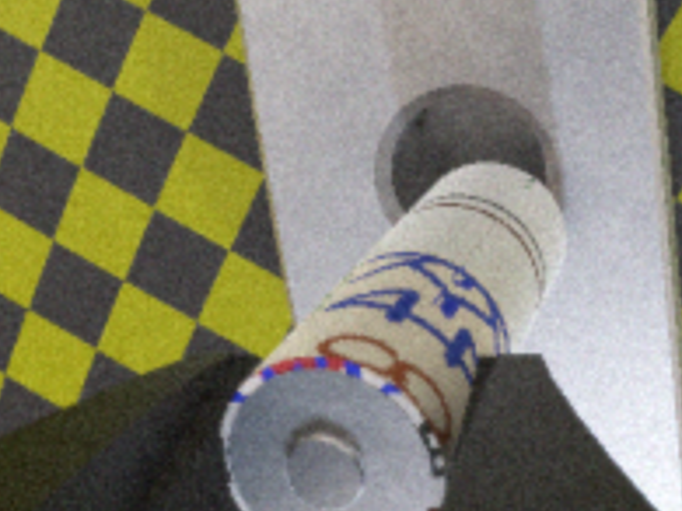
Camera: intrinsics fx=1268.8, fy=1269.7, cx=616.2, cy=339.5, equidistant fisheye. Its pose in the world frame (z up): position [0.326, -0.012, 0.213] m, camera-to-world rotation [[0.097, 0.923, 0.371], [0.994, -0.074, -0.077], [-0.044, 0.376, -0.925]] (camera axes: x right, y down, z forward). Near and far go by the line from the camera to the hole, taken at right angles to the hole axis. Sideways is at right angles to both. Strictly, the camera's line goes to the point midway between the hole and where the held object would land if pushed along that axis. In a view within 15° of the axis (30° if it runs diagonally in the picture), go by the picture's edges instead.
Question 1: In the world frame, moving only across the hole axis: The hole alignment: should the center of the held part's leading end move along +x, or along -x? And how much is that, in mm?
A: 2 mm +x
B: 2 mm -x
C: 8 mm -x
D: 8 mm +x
C
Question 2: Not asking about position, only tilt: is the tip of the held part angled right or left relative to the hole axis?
Right
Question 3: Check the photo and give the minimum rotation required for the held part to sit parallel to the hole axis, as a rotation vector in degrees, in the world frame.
[-4, 1, 0]
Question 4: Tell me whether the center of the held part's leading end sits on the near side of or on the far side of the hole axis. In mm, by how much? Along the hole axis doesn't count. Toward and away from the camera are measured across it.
Far side, 5 mm
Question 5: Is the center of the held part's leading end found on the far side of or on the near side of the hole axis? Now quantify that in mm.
Far side, 5 mm
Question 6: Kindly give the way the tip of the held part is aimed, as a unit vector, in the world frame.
[0.02, 0.07, -1.00]
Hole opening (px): [465, 177]
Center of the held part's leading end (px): [491, 236]
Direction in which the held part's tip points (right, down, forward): [0.11, -0.36, 0.92]
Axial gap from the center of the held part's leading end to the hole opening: 4 mm
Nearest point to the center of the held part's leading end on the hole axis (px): [461, 184]
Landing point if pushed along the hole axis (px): [495, 227]
